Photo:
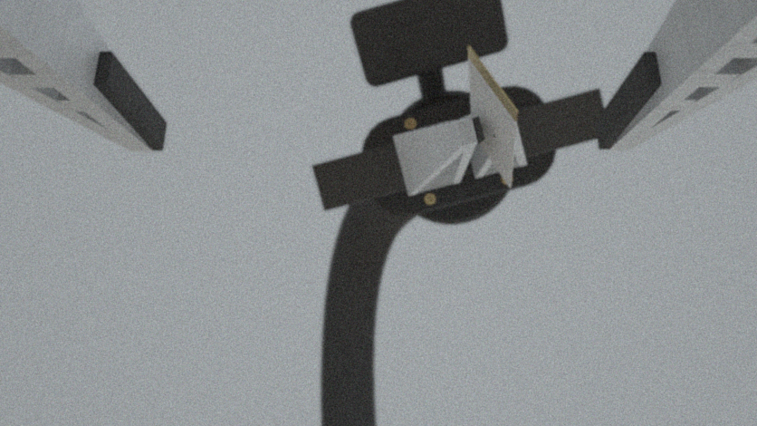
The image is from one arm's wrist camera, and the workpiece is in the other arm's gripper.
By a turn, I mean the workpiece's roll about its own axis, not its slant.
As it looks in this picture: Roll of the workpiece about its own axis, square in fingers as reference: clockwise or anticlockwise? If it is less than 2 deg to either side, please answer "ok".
anticlockwise
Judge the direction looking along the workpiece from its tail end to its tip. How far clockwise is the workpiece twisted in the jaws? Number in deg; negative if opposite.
14
